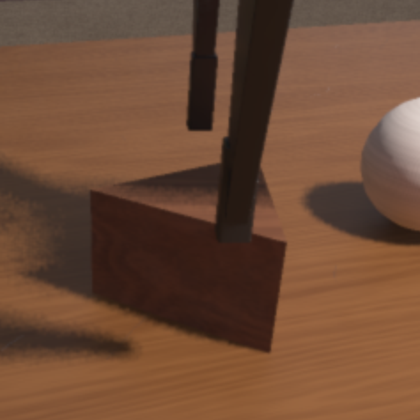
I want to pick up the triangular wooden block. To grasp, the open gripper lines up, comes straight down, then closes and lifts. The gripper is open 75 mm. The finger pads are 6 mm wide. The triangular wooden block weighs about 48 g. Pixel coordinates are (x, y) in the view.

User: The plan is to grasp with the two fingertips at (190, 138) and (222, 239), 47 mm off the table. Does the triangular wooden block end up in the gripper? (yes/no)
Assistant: no
